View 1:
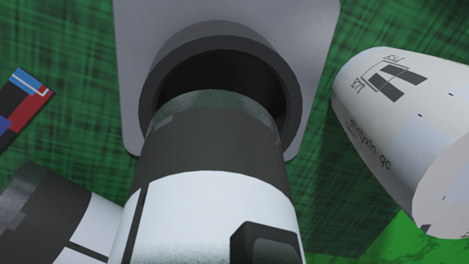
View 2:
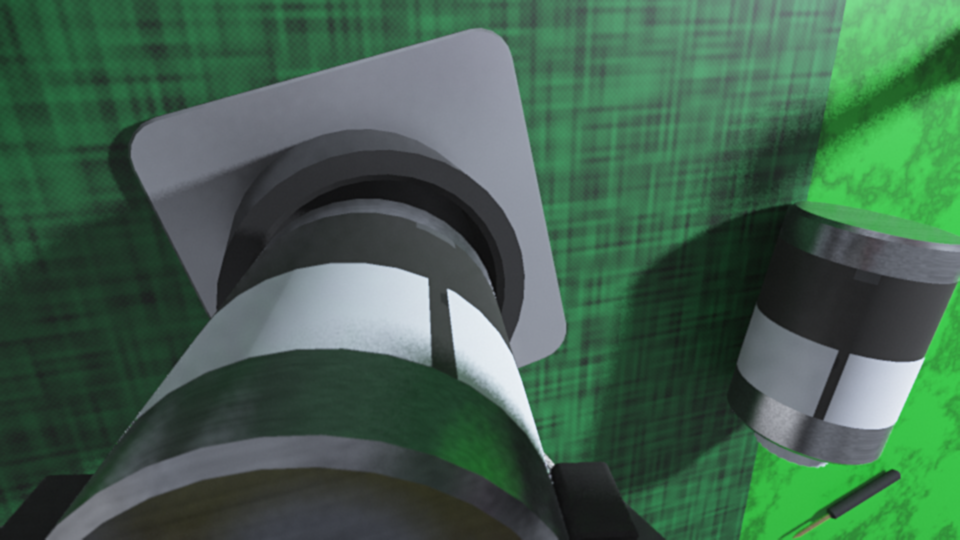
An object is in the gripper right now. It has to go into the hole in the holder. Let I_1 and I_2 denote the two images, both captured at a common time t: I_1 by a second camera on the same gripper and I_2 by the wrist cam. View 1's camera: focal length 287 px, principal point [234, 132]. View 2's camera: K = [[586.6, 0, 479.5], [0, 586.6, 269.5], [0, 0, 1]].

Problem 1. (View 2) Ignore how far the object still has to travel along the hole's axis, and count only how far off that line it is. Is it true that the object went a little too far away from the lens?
No
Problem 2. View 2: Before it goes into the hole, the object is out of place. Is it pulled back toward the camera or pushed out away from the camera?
Pulled back
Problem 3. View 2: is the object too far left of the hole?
yes
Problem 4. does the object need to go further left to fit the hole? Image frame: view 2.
no
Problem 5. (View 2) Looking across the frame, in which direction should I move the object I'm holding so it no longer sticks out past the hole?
To the right.
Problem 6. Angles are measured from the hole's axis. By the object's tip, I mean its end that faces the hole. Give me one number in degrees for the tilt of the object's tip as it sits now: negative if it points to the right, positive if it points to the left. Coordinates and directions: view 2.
-11.2°
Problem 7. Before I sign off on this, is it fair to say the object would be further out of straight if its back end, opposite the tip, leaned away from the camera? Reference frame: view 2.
No
